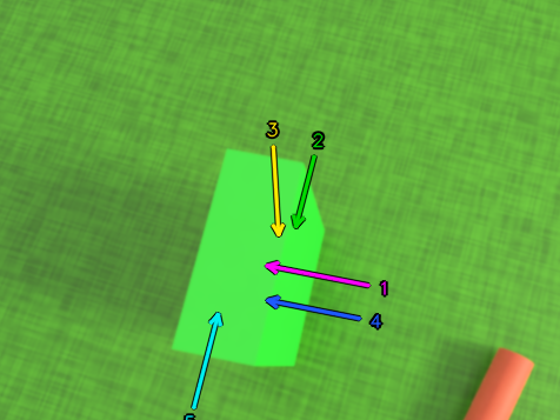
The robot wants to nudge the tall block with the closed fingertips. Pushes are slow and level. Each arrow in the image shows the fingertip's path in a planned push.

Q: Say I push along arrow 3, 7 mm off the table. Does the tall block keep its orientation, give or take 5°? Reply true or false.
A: true
